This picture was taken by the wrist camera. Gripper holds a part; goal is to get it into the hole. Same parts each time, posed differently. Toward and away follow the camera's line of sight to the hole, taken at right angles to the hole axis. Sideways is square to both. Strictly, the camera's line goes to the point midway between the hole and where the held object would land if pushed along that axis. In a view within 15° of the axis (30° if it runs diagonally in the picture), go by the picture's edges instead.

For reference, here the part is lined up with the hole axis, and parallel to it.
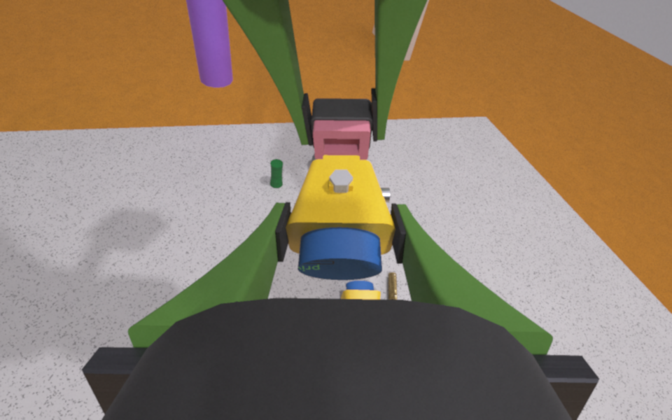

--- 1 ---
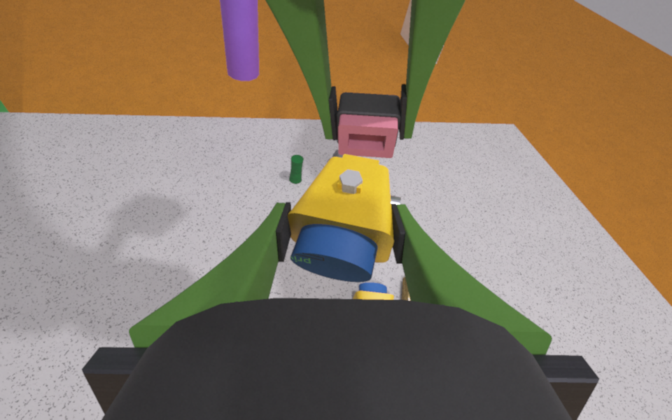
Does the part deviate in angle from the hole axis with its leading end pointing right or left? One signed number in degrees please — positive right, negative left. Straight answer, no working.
8.7
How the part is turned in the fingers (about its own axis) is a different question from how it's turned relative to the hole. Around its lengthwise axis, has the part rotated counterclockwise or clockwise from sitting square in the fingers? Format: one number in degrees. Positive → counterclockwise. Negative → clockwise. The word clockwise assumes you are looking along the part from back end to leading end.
0.0
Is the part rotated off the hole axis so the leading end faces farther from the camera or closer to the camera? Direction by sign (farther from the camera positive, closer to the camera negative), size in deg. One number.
0.2
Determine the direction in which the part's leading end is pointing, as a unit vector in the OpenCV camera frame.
[0.25, -0.77, 0.59]

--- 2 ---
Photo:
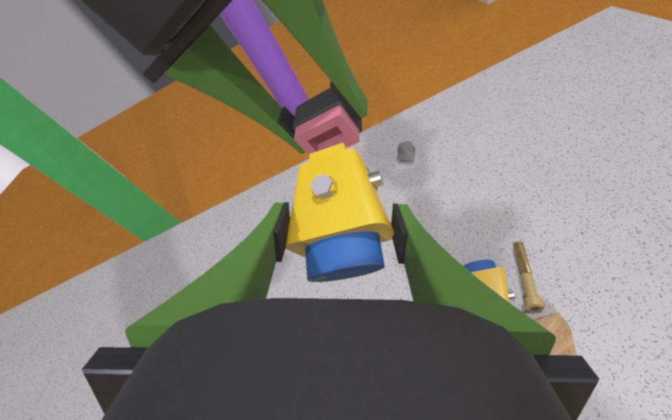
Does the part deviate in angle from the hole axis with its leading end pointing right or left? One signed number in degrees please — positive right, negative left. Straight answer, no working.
-8.4
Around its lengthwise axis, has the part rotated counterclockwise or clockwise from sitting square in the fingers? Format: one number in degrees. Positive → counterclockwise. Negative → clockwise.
22.0
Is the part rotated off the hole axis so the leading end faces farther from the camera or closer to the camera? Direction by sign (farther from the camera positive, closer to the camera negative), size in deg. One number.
-11.7
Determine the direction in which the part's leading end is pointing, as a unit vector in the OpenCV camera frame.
[-0.12, -0.90, 0.43]

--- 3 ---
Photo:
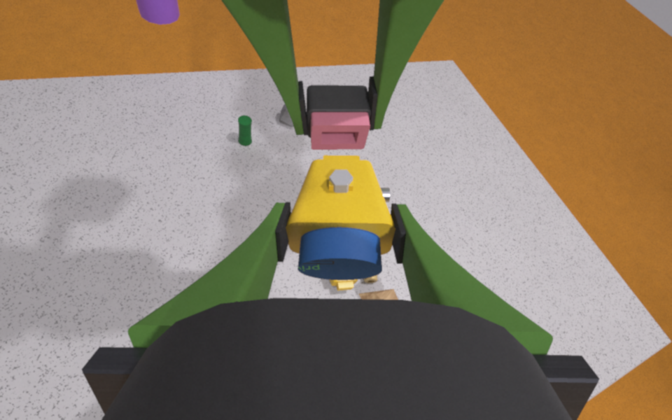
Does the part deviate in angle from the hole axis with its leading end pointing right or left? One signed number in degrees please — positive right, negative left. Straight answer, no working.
4.6
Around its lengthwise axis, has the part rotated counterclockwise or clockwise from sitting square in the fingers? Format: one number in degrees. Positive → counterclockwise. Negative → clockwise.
0.0
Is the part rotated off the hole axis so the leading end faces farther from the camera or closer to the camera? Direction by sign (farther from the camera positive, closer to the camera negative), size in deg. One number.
11.8
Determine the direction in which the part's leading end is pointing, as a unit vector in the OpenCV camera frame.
[0.02, -0.79, 0.61]

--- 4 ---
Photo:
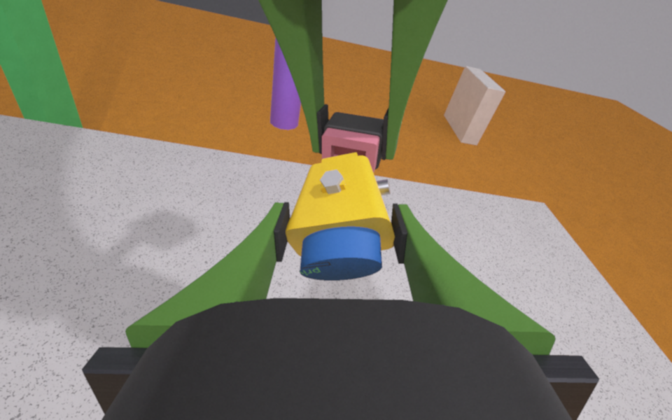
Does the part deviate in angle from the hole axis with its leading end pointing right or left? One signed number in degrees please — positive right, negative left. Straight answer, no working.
-17.9
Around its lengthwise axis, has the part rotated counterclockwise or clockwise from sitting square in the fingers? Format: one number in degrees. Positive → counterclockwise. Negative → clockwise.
15.7
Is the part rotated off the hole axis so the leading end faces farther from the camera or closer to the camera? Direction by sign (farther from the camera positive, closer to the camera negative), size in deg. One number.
-6.2
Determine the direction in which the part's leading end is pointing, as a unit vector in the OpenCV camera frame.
[0.02, -0.79, 0.61]

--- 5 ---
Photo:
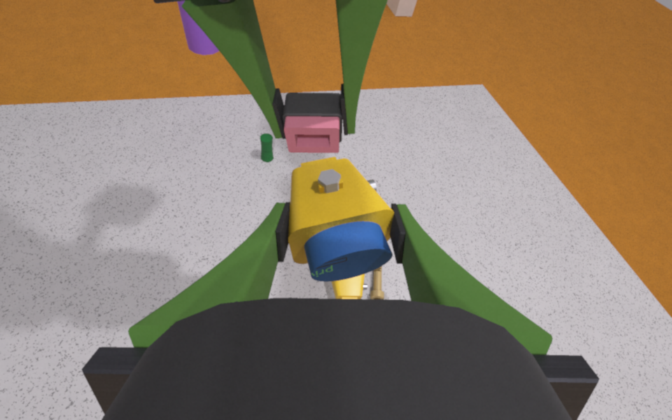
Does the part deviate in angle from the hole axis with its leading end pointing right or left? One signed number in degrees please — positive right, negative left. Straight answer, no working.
-15.0
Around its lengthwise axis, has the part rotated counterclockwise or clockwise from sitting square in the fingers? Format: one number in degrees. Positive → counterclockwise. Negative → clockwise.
1.5
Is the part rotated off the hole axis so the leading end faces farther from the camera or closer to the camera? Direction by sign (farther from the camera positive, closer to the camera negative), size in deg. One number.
11.9
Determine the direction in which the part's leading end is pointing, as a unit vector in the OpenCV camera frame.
[-0.26, -0.73, 0.64]

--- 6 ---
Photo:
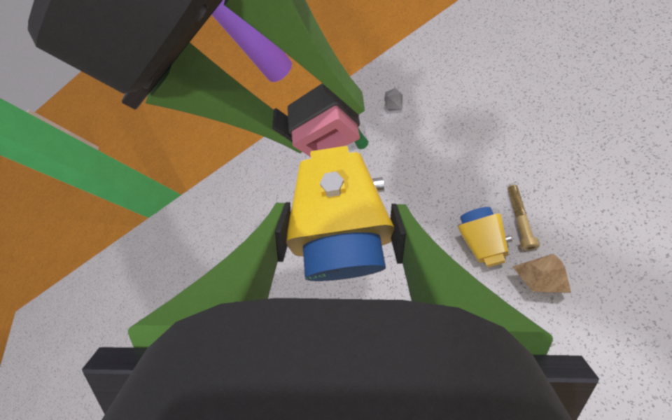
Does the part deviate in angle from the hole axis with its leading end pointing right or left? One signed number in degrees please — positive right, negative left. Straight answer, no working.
0.0
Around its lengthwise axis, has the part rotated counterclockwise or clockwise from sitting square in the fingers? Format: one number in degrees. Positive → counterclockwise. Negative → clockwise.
5.6
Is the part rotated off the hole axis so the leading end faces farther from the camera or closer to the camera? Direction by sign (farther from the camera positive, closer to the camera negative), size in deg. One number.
0.0
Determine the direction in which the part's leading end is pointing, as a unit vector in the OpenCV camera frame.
[-0.12, -0.89, 0.45]

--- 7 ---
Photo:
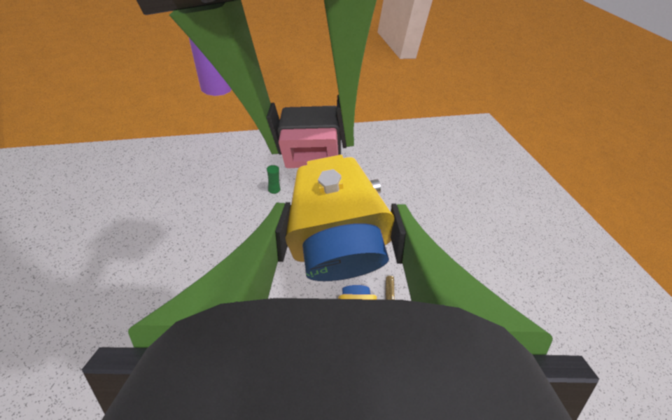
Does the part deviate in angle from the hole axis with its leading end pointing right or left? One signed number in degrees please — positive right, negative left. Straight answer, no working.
-10.4
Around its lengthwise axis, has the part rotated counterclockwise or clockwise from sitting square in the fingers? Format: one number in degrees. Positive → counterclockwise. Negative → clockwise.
6.0
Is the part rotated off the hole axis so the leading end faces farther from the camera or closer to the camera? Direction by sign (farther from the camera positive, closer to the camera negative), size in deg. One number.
3.3
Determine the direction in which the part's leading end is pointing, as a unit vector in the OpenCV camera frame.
[-0.17, -0.76, 0.63]
